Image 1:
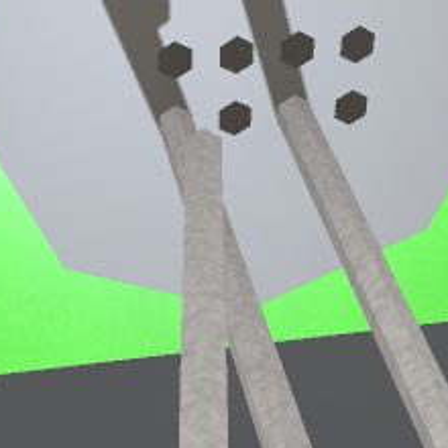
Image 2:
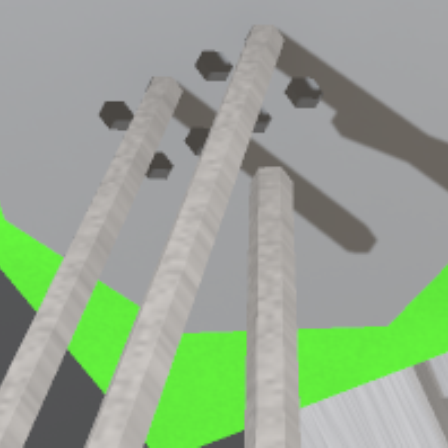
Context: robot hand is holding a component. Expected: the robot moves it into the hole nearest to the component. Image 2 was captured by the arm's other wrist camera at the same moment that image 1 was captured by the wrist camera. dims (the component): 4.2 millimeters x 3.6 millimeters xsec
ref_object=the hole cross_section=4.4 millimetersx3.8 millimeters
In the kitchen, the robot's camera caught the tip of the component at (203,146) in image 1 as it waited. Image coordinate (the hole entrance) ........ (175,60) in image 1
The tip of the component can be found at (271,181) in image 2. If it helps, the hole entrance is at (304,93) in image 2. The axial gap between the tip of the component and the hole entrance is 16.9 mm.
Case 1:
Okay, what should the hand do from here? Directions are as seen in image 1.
Tilt the component's back end 9° right and 7° away from the camera, pivoting on its tip. Shift the component 0.8 mm toward the camera. Then push it straight in.

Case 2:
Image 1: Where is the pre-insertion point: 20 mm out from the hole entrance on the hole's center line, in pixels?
(209,155)

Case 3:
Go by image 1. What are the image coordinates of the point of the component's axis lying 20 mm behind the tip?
(203,250)

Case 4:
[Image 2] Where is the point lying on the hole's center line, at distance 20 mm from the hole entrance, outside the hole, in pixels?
(269,207)

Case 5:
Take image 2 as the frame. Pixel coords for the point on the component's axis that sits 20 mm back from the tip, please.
(271,317)

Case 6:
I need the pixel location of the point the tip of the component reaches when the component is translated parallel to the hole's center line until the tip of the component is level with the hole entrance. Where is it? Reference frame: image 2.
(299,87)

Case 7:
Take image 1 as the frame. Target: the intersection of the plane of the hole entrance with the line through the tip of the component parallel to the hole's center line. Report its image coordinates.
(175,67)
